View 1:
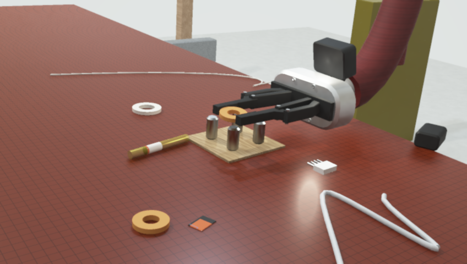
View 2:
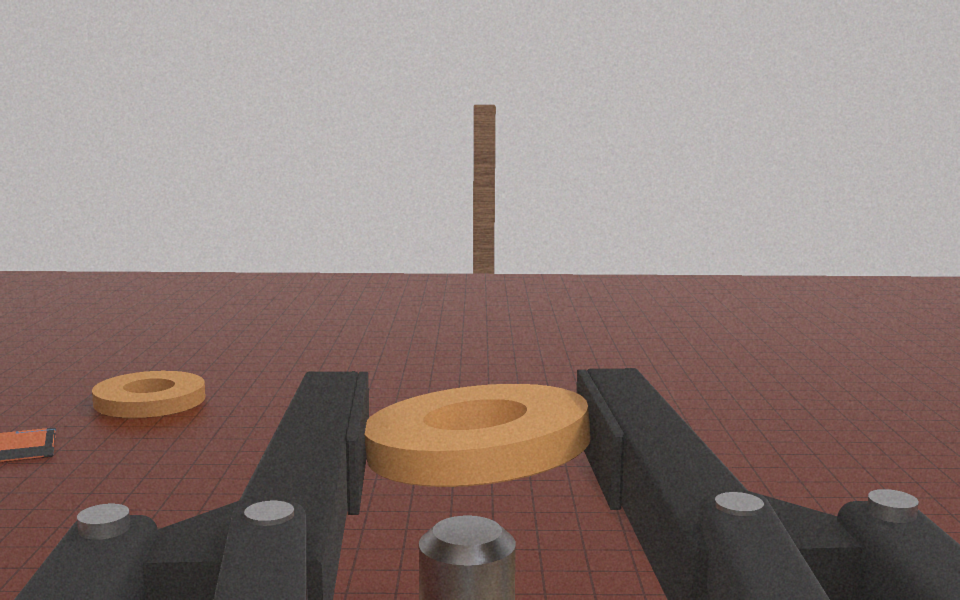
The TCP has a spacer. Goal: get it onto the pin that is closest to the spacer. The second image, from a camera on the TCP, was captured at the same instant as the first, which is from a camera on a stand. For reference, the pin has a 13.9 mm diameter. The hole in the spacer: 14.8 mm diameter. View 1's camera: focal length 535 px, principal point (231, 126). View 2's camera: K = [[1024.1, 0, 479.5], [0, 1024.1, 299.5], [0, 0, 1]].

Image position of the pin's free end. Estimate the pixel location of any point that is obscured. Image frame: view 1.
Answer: (233, 127)
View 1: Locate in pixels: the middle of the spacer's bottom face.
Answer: (233, 116)
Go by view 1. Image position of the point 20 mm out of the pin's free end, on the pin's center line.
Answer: (235, 110)
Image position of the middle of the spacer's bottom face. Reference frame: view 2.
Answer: (478, 447)
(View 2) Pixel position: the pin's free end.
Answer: (467, 529)
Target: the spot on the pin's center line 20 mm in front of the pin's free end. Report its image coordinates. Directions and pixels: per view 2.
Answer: (467, 396)
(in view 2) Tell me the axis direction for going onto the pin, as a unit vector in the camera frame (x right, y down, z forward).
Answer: [-0.01, 0.98, 0.21]
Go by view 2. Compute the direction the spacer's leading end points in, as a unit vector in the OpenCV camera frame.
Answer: [0.10, 0.98, 0.17]
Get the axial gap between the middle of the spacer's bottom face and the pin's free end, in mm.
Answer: 12 mm
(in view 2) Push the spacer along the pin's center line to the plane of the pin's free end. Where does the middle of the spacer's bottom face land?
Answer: (478, 527)
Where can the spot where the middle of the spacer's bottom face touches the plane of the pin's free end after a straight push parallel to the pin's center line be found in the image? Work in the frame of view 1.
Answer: (232, 126)
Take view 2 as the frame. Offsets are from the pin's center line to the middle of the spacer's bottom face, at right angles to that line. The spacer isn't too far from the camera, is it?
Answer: Yes, it is.
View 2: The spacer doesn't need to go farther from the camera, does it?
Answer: No, it doesn't.
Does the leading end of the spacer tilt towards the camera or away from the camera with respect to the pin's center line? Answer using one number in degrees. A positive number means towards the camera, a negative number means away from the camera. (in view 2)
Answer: +2
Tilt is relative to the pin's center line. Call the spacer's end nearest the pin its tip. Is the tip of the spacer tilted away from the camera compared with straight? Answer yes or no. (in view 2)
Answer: no
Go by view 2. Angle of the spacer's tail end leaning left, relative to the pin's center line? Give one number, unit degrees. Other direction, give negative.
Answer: +6
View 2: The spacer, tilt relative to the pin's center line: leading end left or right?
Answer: right
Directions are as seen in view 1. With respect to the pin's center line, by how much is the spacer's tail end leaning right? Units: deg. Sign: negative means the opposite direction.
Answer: +2
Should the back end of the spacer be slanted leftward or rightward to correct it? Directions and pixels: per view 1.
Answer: It should be slanted leftward.
